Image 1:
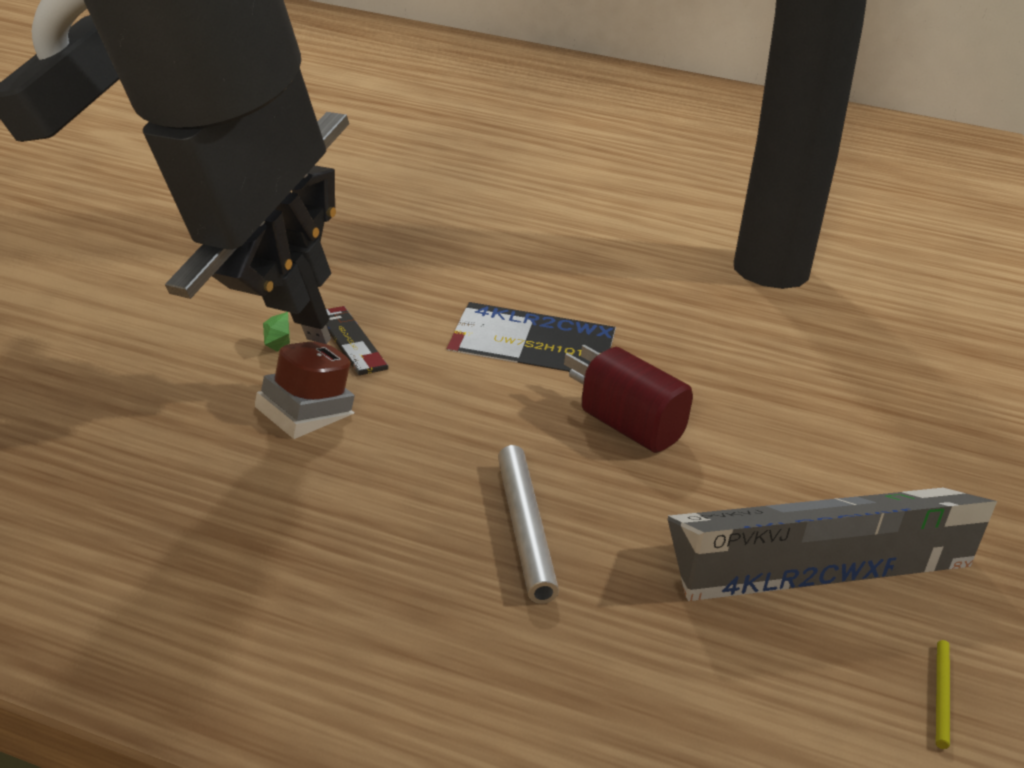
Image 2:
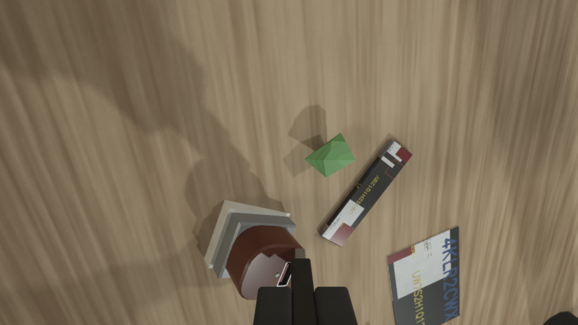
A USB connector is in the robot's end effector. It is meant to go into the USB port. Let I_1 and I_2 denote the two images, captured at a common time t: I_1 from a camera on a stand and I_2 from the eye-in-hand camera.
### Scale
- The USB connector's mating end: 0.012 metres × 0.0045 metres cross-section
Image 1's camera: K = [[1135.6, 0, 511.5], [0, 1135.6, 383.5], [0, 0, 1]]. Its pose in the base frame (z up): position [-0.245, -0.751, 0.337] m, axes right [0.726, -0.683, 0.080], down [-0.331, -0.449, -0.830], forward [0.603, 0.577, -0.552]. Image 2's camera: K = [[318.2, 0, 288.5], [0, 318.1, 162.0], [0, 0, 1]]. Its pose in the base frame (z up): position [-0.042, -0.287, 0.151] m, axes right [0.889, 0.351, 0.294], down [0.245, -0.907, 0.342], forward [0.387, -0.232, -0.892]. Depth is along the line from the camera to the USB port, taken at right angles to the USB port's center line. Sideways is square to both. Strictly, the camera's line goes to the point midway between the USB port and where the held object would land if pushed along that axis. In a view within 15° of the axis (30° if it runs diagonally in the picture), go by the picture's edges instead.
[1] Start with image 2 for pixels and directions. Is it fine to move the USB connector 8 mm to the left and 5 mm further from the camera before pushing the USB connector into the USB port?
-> Not yet. Swing the USB connector's back end 19.3° to the right and 25.8° further from the camera, pivoting on its tip. Roll it 20.5° clockwise, as seen from its back end. Then make that move, and slide it straight in.
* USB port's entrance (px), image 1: [328, 353]
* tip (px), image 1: [318, 339]
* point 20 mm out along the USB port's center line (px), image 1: [335, 316]
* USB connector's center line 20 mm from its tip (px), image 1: [307, 309]
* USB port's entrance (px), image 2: [286, 274]
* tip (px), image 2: [299, 260]
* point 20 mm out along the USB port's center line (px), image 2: [310, 306]
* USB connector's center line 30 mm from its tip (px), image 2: [302, 307]
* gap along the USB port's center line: 3 mm
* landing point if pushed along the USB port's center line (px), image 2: [295, 256]
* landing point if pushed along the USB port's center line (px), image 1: [317, 345]
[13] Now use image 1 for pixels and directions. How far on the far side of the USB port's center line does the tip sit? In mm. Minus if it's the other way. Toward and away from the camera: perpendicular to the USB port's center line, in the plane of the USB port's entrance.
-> 8
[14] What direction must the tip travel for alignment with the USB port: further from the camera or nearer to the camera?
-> nearer
